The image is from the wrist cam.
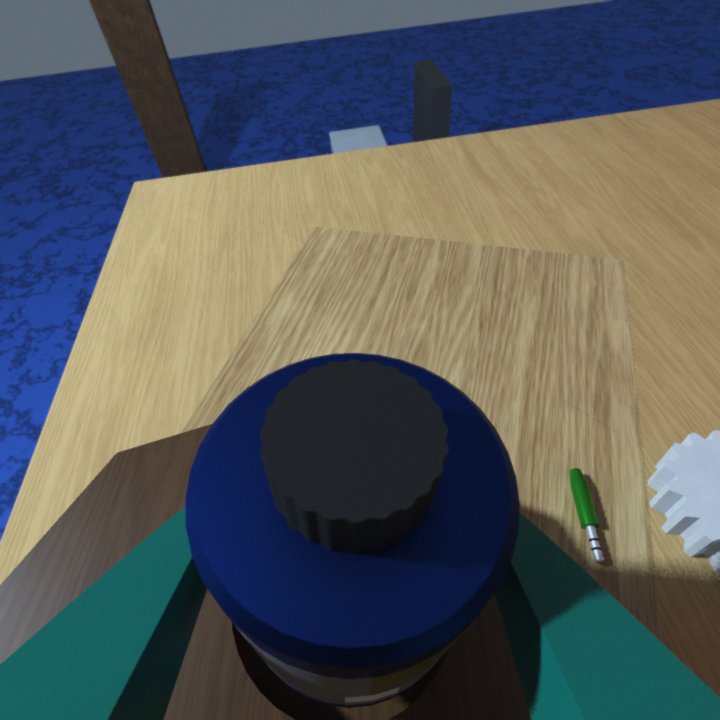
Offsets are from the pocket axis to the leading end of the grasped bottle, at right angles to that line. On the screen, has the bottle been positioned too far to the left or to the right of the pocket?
It has been positioned too far to the right.
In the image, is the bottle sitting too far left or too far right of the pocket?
Right
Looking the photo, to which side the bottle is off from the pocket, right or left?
Right
